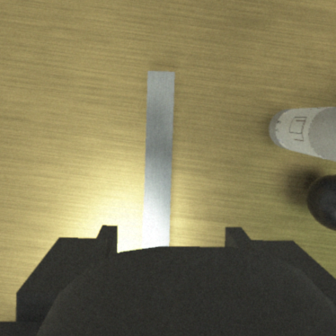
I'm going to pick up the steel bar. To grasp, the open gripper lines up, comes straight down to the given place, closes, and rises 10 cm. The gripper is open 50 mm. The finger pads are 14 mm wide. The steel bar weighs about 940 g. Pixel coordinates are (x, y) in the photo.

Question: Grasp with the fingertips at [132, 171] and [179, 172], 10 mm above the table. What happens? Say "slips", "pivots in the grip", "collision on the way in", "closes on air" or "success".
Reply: success
